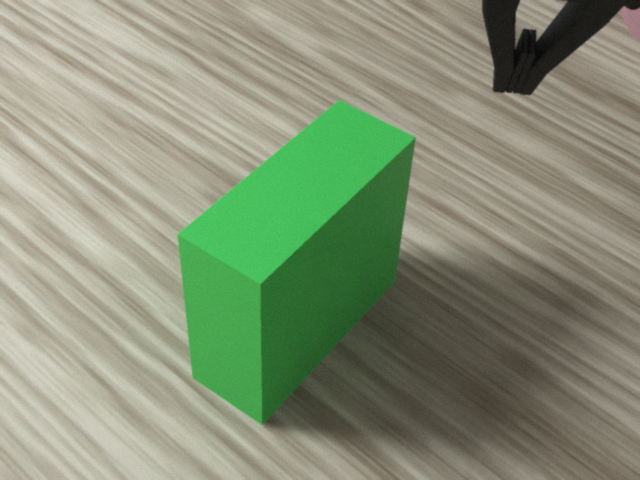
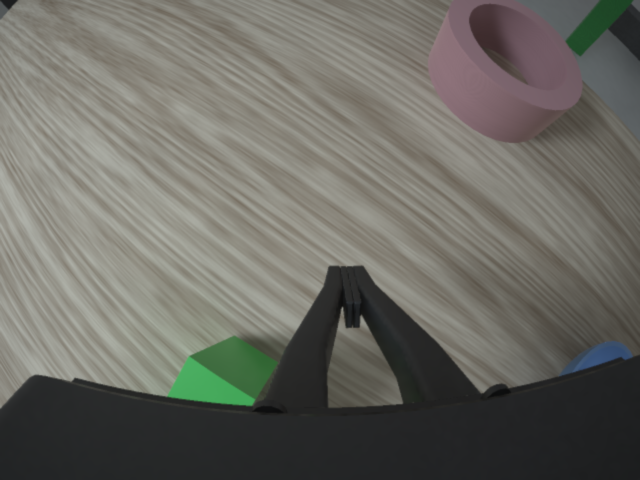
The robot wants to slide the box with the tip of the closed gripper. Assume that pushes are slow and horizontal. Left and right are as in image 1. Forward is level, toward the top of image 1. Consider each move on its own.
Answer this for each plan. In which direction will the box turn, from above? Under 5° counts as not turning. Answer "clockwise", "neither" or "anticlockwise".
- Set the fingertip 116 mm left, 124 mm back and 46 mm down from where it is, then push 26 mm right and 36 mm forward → neither
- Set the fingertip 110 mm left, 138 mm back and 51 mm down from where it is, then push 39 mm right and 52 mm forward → anticlockwise
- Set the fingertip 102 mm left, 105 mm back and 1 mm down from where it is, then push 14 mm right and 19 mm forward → neither
